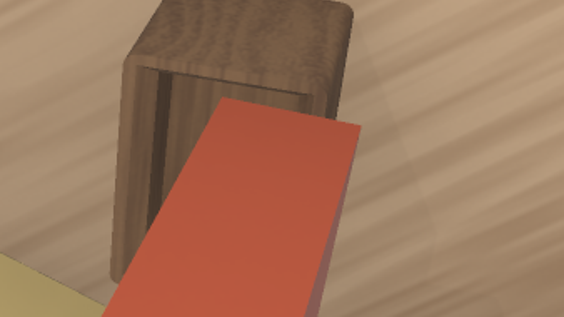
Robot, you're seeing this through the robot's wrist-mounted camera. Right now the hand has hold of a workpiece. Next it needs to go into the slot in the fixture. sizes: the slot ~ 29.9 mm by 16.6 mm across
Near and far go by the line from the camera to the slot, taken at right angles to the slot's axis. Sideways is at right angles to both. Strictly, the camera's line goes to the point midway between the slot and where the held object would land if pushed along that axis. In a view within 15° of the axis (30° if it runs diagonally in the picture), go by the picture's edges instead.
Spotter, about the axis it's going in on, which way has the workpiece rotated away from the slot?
Clockwise

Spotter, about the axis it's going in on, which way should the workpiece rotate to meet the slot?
Counterclockwise

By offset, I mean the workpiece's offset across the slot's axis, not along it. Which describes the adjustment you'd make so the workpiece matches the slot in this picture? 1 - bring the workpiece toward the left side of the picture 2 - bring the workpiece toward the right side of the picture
1

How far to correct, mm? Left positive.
7 mm

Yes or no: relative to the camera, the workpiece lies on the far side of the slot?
No

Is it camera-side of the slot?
Yes.

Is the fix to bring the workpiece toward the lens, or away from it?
Away from the lens, 6 mm.

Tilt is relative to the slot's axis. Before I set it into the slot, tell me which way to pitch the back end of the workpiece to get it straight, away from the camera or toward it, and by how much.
Away from the camera by 5°

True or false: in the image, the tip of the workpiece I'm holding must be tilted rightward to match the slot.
False
